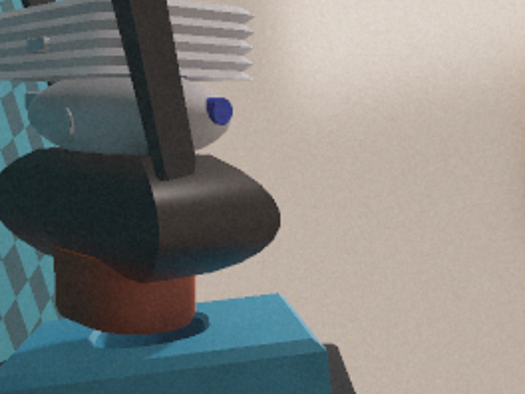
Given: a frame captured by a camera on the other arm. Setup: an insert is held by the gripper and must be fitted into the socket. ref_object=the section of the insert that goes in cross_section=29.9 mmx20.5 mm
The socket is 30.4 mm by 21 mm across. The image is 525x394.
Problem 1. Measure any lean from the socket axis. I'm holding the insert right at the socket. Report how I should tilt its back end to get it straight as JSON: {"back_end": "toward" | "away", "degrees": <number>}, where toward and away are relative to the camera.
{"back_end": "away", "degrees": 5}
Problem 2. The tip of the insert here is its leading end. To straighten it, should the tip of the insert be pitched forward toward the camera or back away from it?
The tip should be pitched forward toward the camera.
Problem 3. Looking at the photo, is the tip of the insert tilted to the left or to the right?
To the left.
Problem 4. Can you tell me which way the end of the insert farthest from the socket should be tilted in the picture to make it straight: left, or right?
Left
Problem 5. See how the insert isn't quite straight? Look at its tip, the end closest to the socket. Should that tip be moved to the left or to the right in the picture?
Right
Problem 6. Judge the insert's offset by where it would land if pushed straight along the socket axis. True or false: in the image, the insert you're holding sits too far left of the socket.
True
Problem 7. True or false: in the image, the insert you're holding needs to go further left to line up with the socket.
False
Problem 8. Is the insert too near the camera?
Yes
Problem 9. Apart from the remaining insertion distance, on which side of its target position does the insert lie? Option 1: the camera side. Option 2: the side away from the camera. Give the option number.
1
